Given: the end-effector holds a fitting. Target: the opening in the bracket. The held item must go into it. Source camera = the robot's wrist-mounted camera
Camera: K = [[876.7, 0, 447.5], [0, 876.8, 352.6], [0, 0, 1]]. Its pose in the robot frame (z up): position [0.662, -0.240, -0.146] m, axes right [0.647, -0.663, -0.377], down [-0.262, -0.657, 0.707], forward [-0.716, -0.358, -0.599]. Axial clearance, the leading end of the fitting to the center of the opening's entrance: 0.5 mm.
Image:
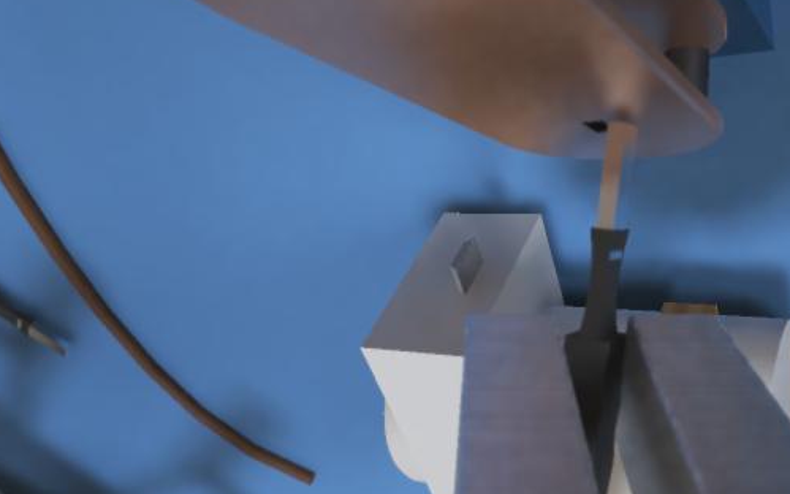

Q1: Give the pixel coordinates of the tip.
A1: x=623, y=124
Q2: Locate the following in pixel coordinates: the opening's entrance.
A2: x=599, y=126
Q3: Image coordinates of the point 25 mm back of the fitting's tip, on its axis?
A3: x=593, y=371
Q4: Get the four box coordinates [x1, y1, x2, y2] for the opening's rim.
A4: [582, 121, 616, 132]
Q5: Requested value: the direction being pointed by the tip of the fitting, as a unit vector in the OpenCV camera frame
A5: [0.09, -0.98, -0.19]
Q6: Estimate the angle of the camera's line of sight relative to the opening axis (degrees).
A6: 77.0°
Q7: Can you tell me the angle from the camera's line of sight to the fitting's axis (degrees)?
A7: 85.3°
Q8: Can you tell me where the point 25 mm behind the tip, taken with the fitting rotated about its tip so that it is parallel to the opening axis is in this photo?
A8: x=612, y=376
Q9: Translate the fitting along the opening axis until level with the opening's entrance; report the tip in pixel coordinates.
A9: x=623, y=119
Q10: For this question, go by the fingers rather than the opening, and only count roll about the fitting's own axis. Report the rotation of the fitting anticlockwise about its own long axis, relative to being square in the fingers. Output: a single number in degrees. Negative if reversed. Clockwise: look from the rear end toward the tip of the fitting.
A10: 26.1
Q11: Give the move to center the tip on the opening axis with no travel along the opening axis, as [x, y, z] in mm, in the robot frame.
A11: [-3.7, 0.0, -1.6]
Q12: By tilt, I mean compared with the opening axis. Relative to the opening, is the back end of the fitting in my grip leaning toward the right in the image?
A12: No
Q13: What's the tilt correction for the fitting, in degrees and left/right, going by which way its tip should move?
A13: 4.5° left
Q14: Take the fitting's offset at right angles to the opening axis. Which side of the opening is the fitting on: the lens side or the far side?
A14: the lens side
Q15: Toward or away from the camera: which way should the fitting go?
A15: Away from the camera
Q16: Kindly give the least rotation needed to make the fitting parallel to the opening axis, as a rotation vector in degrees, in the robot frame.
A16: [-4, 7, 5]
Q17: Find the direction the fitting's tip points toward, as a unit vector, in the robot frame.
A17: [0.44, 0.65, -0.61]
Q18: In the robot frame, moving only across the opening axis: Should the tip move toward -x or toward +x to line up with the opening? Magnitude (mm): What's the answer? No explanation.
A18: -x, 3.7 mm
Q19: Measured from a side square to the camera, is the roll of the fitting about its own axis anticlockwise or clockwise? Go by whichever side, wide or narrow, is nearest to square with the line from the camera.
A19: Anticlockwise
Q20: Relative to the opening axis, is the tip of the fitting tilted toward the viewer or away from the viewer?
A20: Toward
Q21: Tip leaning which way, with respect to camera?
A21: Toward the camera.
